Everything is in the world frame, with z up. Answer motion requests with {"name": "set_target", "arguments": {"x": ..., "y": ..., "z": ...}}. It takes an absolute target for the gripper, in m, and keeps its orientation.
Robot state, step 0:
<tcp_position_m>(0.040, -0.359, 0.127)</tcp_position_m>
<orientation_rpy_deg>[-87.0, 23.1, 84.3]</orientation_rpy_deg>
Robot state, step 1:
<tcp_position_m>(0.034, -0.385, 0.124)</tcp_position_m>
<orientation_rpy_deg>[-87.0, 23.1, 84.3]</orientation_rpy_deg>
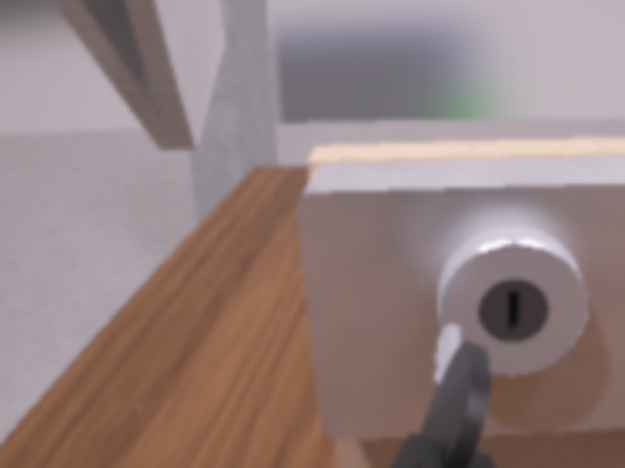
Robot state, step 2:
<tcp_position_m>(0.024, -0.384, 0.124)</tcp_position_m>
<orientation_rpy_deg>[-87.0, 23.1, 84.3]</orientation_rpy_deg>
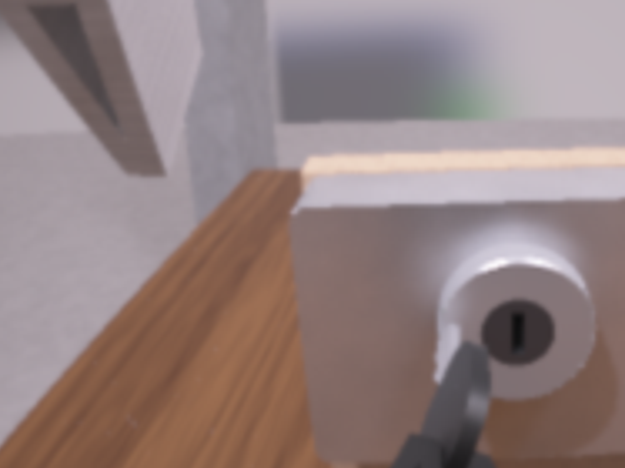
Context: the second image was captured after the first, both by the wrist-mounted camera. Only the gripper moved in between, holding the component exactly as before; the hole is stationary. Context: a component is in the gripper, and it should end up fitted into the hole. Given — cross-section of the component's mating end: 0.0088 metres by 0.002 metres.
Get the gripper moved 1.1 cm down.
{"name": "set_target", "arguments": {"x": 0.024, "y": -0.384, "z": 0.113}}
